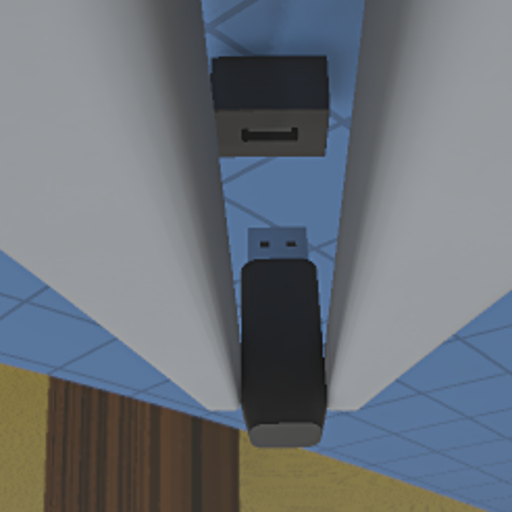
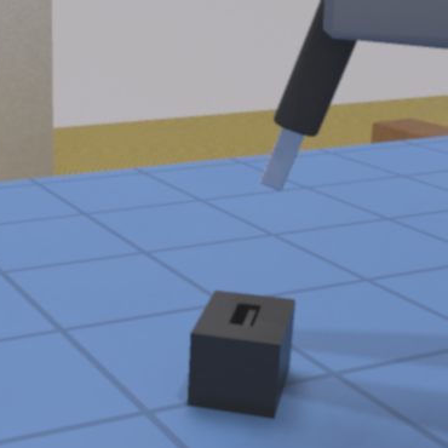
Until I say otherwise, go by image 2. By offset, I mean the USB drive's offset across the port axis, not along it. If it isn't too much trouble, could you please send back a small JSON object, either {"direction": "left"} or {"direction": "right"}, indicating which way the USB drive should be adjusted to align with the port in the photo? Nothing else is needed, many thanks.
{"direction": "left"}
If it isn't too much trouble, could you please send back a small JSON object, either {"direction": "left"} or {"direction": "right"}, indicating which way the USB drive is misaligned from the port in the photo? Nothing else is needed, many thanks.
{"direction": "right"}
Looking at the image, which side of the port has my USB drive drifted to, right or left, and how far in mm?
Right, 4 mm
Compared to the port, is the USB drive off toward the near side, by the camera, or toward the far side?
Toward the near side, 2 mm.
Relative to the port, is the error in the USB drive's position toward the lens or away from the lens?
Toward the lens
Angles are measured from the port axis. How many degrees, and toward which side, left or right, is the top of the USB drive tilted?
17 degrees, right
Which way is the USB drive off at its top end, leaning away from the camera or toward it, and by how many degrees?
Toward the camera, 3°
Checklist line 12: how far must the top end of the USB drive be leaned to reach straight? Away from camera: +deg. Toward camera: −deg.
3°
